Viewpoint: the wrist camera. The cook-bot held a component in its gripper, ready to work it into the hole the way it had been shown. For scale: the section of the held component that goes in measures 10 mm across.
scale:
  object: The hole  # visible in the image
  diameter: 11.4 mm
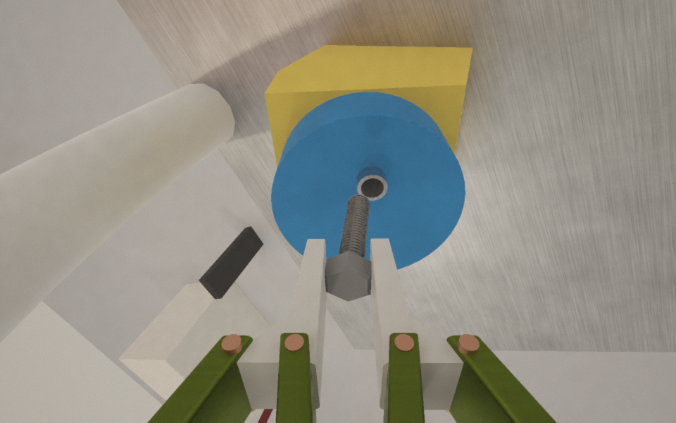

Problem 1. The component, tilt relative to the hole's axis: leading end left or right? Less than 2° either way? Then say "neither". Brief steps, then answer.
Leading end at (359, 202)
30 mm back along its center line: (352, 247)
If it were straight, that would be at (361, 247)
The difference has a component of 8.9 px left
At about 2.63 px/mm, that's 8.9 / 2.63 = 3.4 mm
Its rear end leans asin(3.4 / 30) = 7° that way, so its leading end points right
So: Right
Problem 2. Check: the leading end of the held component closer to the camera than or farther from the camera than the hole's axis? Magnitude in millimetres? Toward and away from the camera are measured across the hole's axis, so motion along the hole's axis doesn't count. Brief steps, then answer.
Leading end at (359, 202), hole at (372, 188)
Gap along the axis ≈ 18.1 mm
Pushed straight in, it lands at (357, 181)
Its miss has a component of 7.8 px closer to the camera
Scale that way ≈ 1.71 px/mm
Offset = 7.8 / 1.71 = 4.6 mm
So: Closer, 4.6 mm
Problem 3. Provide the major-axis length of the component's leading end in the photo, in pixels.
21 px
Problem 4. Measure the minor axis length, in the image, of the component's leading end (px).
17 px
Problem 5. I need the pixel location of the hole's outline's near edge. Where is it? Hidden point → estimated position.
(371, 178)
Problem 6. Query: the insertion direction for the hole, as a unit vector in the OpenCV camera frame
[0.02, -0.59, 0.81]
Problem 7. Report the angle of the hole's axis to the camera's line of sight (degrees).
33°
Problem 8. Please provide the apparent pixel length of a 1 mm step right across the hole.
2.0
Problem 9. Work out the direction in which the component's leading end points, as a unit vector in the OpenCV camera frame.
[0.13, -0.59, 0.80]
